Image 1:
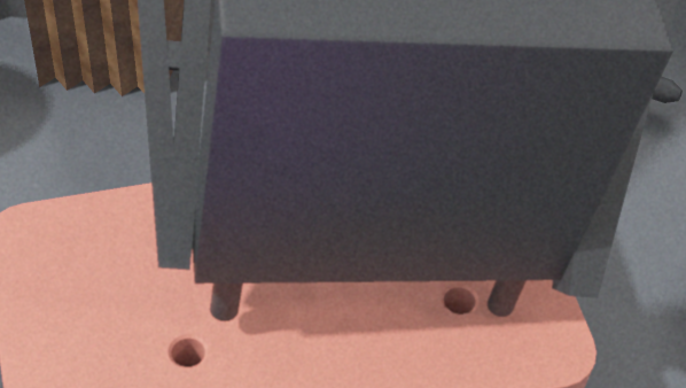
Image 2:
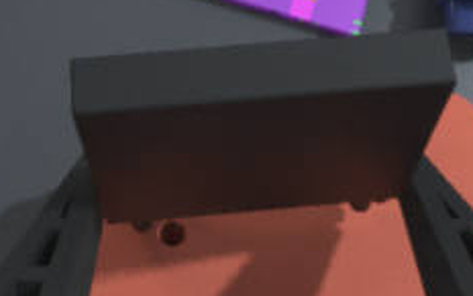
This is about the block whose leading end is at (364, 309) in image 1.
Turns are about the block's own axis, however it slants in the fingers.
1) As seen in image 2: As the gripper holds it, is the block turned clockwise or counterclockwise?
counterclockwise
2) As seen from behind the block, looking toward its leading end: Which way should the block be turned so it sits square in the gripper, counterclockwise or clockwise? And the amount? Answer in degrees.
5° clockwise
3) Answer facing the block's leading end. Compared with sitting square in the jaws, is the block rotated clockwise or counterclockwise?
clockwise
